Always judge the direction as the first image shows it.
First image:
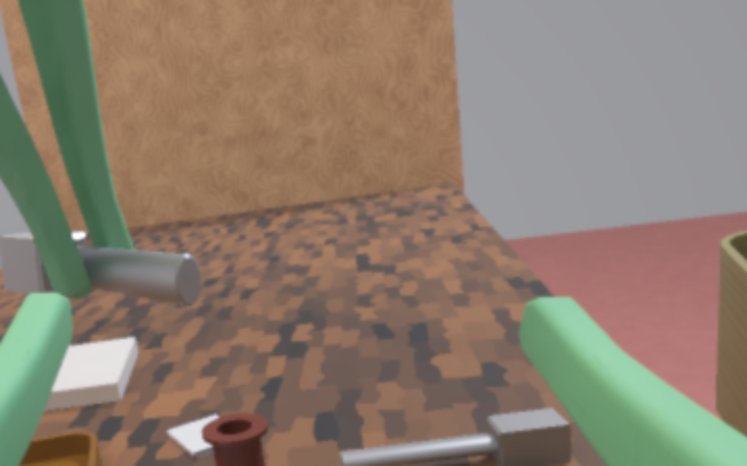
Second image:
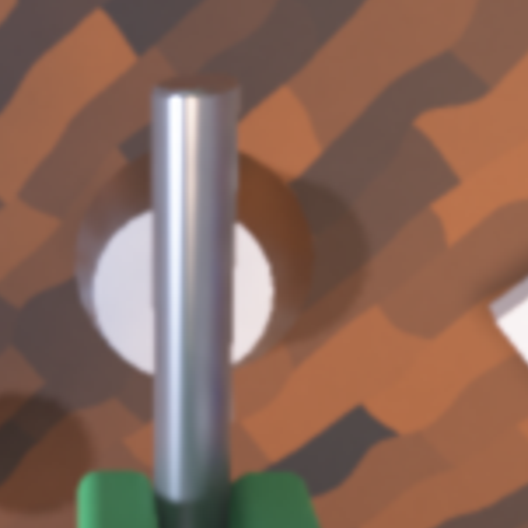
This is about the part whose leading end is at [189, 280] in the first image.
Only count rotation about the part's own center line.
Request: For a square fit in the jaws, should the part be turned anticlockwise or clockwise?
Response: anticlockwise
